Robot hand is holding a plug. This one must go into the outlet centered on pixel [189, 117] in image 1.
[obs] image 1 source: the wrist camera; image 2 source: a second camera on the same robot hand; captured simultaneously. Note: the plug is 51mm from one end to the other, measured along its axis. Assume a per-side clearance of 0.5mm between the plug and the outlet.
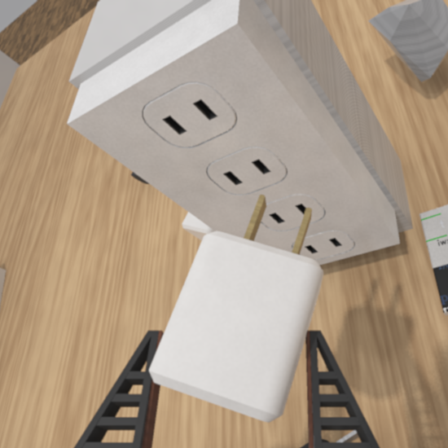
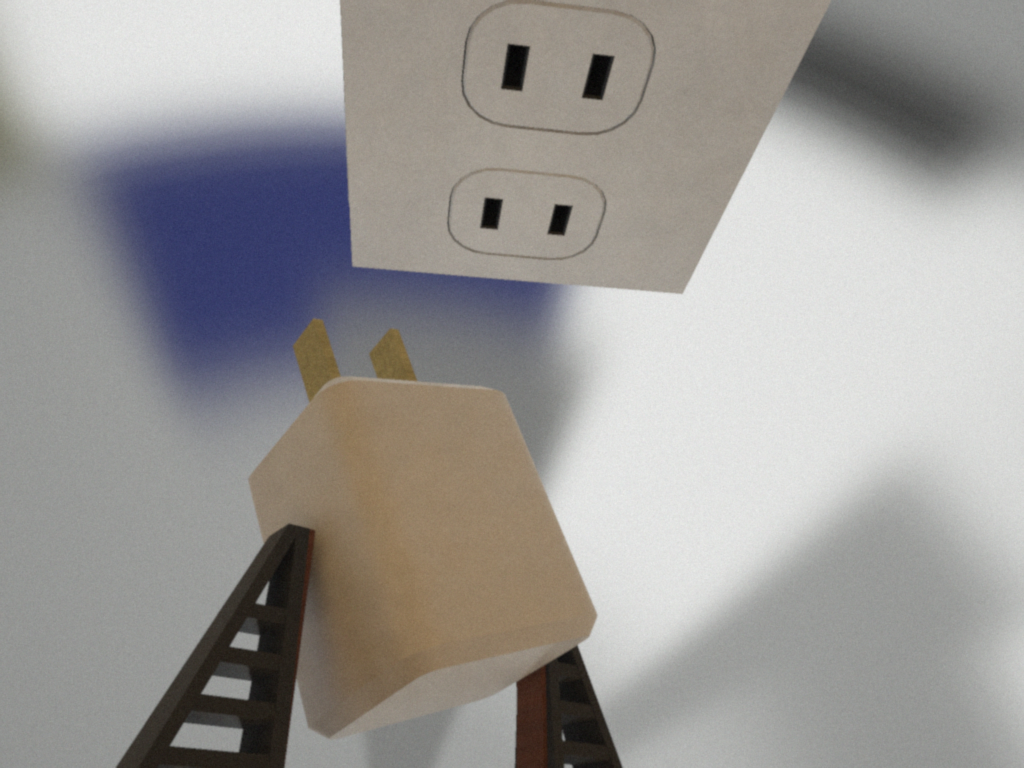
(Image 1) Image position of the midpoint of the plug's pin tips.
[286, 205]
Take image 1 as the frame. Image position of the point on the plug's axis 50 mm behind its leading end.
[219, 395]
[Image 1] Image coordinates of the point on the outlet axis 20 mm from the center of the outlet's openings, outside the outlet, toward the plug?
[182, 166]
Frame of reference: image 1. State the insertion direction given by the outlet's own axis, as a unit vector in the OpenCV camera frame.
[0.00, -0.86, 0.52]
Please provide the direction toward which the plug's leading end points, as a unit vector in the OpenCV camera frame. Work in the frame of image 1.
[0.31, -0.89, 0.33]
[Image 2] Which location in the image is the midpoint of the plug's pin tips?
[346, 335]
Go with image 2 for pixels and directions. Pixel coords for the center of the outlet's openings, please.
[525, 217]
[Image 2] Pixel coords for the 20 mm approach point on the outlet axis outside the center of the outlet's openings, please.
[526, 304]
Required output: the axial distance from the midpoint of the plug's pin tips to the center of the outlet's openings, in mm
37.3 mm
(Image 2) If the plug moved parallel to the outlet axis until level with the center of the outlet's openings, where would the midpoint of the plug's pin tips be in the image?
[369, 152]
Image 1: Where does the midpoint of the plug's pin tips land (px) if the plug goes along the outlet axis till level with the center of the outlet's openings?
[285, 107]
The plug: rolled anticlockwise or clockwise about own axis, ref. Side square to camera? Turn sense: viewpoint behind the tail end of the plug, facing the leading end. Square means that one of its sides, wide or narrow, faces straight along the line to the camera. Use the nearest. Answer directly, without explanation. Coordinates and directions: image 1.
Anticlockwise
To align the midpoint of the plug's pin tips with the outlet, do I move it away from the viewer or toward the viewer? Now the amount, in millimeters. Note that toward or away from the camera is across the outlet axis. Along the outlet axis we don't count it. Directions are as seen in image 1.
Away, 8.6 mm
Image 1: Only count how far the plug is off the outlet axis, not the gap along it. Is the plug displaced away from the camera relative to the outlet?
No
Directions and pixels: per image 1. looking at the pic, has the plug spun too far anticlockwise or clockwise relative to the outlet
clockwise
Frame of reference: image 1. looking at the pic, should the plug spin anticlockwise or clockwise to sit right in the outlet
anticlockwise
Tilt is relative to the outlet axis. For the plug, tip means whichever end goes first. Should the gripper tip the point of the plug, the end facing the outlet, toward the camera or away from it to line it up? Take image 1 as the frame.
Away from it
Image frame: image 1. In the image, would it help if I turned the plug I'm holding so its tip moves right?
No
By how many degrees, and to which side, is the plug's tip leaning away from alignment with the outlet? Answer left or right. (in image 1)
16 degrees, right
